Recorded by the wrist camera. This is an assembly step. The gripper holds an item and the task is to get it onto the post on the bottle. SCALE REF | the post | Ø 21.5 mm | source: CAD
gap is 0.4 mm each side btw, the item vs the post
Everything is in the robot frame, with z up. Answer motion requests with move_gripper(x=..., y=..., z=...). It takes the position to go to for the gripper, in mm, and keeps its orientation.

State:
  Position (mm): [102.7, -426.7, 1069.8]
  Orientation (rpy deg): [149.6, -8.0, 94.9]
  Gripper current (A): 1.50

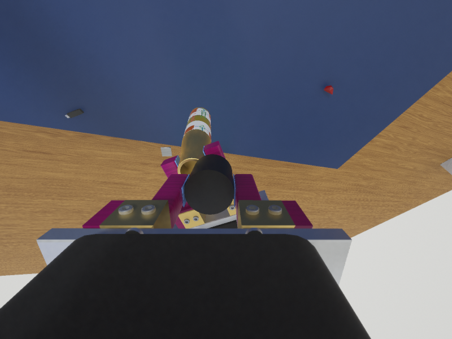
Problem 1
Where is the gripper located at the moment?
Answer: [102.7, -426.7, 1069.8]
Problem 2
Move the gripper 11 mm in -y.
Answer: move_gripper(x=102.7, y=-437.7, z=1069.8)
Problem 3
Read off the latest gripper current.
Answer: 1.50 A
